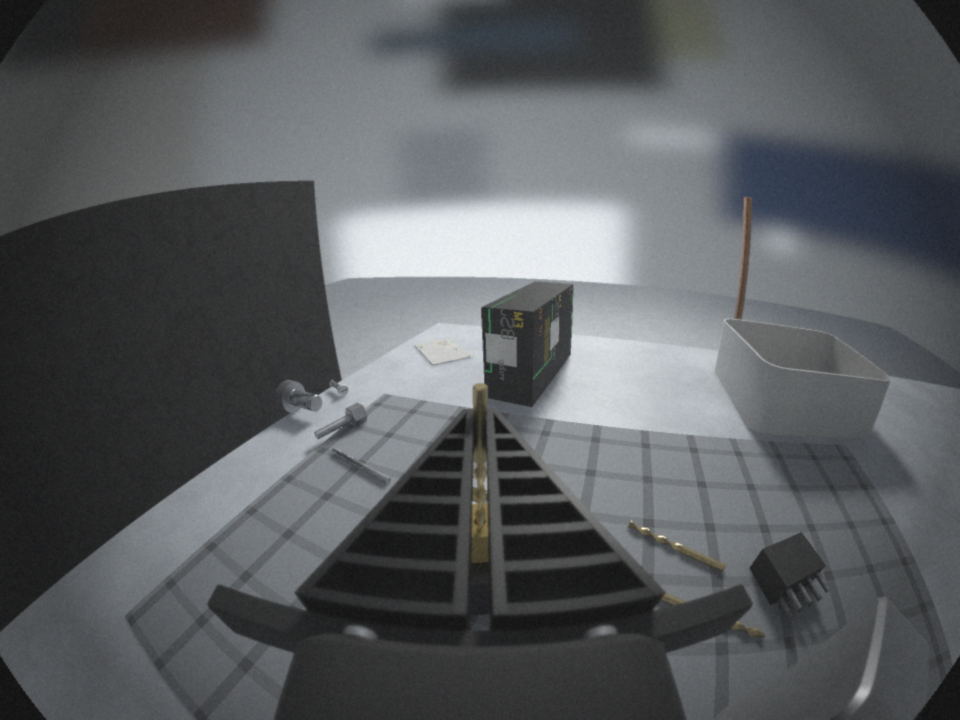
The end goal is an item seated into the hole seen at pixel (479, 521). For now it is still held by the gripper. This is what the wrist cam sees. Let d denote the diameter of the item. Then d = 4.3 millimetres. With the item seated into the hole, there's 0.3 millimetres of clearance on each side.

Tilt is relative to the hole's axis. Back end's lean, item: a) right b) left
a
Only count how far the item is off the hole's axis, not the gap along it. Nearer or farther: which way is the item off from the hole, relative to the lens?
Nearer
